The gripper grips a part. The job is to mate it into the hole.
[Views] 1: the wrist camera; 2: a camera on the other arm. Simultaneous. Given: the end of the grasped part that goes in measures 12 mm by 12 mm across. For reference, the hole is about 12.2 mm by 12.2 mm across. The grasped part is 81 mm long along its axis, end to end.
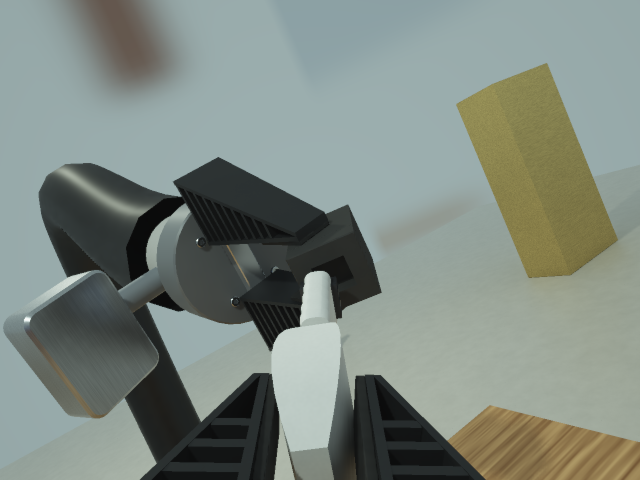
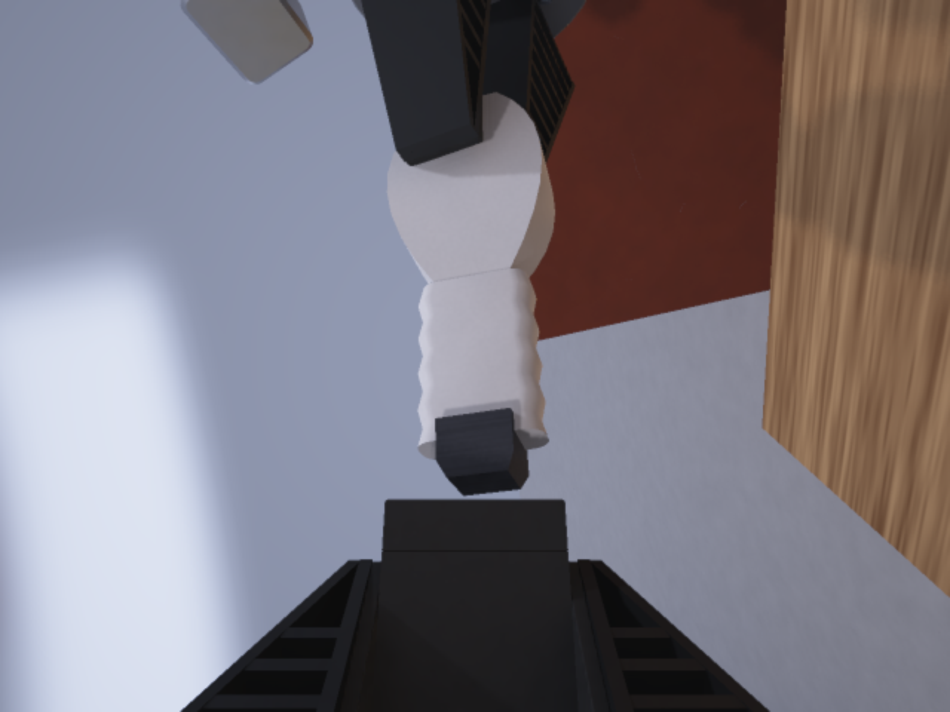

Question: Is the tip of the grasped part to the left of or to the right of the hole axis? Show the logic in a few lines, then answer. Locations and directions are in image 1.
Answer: Leading end at [321, 292], hole at [334, 276]
Gap along the axis ≈ 4.6 mm
Pushed straight in, it lands at [321, 286]
Its miss has a component of 13.1 px to the left
Scale that way ≈ 2.87 px/mm
Offset = 13.1 / 2.87 = 4.6 mm
So: left
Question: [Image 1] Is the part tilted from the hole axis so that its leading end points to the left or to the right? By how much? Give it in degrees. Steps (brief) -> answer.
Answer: Leading end at [321, 292]
50 mm back along its center line: [318, 378]
If it were straight, that would be at [322, 383]
The difference has a component of 3.1 px to the left
At about 4.13 px/mm, that's 3.1 / 4.13 = 0.8 mm
Its back end leans asin(0.8 / 50) = 1° that way, so its leading end points to the right
So: right, 1°
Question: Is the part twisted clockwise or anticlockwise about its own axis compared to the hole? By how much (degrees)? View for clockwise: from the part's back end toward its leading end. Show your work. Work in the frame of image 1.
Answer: Across its leading end, its midline runs from [307, 294] to [335, 290]
Matched to the hole, that would run from [308, 297] to [334, 287]
So it's rolled about 15° clockwise
So: clockwise, 15°
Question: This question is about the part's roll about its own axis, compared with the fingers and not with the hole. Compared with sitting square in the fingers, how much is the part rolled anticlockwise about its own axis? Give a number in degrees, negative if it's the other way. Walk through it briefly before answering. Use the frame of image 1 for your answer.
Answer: Across its leading end, its midline runs from [307, 294] to [335, 290]
Square in the fingers, that would run from [307, 291] to [335, 292]
So it's rolled about 10° anticlockwise
So: 10
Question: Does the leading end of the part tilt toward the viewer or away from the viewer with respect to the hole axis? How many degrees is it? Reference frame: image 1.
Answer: away, 2°
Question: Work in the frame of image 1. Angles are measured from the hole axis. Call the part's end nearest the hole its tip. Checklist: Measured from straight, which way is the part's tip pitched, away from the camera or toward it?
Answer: The tip is pitched 2° away from the camera.
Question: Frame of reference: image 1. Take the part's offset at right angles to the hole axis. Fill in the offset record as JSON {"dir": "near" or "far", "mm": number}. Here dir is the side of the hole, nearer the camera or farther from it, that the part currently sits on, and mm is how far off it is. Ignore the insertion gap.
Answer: {"dir": "far", "mm": 3.5}
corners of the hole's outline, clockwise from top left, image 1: [310, 268], [343, 255], [357, 284], [325, 297]
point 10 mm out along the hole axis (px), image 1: [335, 289]
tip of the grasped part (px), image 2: [484, 483]
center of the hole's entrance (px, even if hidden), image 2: [475, 523]
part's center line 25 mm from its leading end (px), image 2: [478, 342]
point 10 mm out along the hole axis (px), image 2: [475, 463]
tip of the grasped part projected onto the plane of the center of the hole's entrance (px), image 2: [484, 512]
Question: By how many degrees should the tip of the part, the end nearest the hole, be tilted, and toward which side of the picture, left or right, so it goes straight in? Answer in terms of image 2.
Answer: 2° to the left
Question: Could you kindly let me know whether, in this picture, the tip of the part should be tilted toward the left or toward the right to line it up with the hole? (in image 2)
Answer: The tip should be tilted toward the left.
